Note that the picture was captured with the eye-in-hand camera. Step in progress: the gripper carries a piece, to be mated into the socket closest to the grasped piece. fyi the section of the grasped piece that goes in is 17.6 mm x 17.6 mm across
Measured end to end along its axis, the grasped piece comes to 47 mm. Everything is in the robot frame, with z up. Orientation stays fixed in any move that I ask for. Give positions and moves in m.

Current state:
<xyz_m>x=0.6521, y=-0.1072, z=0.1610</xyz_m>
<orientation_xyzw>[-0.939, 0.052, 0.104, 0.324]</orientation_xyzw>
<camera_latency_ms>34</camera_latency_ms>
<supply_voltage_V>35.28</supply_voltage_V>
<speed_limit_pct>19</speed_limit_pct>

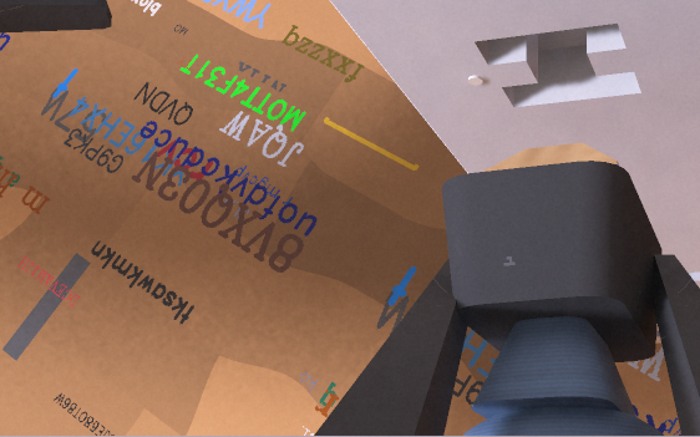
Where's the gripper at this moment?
x=0.6521, y=-0.1072, z=0.1610
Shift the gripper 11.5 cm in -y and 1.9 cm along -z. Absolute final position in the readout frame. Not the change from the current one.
x=0.6521, y=-0.2222, z=0.1420
